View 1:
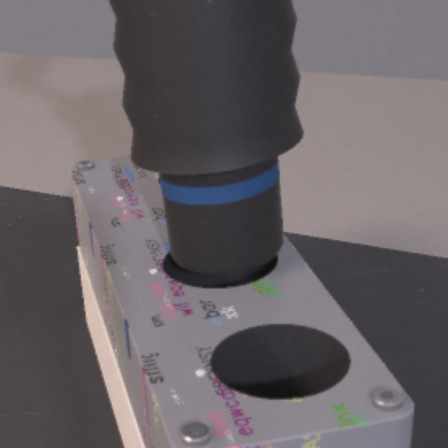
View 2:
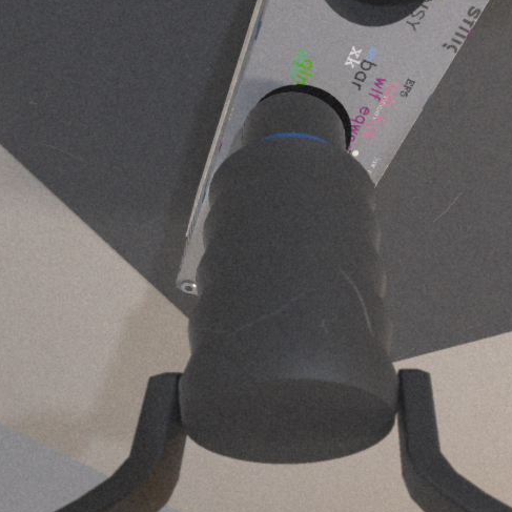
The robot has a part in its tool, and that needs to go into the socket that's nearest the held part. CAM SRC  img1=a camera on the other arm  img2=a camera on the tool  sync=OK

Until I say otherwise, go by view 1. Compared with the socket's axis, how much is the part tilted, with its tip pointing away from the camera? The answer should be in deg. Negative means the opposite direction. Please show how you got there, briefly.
Tip at (227, 249)
50 mm back along its center line: (207, 65)
If it were straight, that would be at (221, 66)
The difference has a component of 2.5 px further from the camera
At about 1.2 px/mm, that's 2.5 / 1.2 = 2.1 mm
Its rear end leans asin(2.1 / 50) = 2° that way, so its tip points nearer to the camera
So: -2

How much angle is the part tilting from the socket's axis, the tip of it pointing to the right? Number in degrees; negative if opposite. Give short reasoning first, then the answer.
Tip at (227, 249)
50 mm back along its center line: (207, 65)
If it were straight, that would be at (221, 66)
The difference has a component of 14.1 px to the left
At about 4.11 px/mm, that's 14.1 / 4.11 = 3.4 mm
Its rear end leans asin(3.4 / 50) = 4° that way, so its tip points to the right
So: 4

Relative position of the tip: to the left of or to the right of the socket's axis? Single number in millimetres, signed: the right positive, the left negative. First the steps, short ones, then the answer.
Tip at (227, 249), socket at (219, 260)
Gap along the axis ≈ 3.1 mm
Pushed straight in, it lands at (227, 259)
Its miss has a component of 7.8 px to the right
Scale that way ≈ 3.65 px/mm
Offset = 7.8 / 3.65 = 2.1 mm
So: 2.1
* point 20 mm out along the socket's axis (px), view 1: (217, 193)
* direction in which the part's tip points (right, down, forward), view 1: [0.17, 0.84, 0.52]
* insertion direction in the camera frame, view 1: [0.11, 0.82, 0.56]
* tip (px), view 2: (294, 135)
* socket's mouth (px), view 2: (300, 132)
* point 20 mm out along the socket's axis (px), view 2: (298, 171)
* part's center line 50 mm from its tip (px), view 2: (292, 260)
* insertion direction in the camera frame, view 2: [-0.02, -0.73, 0.68]
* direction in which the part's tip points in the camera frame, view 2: [-0.05, -0.78, 0.62]
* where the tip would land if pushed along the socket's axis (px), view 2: (294, 129)

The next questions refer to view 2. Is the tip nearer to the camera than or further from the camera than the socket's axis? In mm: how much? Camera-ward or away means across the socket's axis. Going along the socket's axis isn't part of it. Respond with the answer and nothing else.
nearer, 0.9 mm

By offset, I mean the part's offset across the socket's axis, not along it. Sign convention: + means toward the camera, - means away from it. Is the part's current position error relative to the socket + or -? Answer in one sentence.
The error is +.
